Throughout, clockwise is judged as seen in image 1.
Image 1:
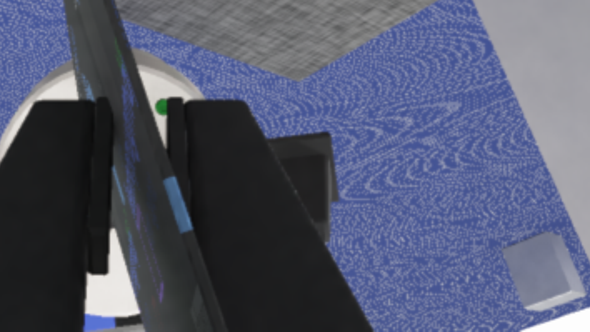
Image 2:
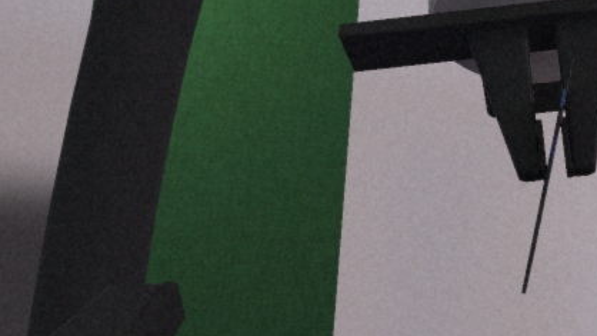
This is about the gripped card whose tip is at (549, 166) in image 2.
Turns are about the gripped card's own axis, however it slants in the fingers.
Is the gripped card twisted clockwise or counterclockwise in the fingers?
counterclockwise
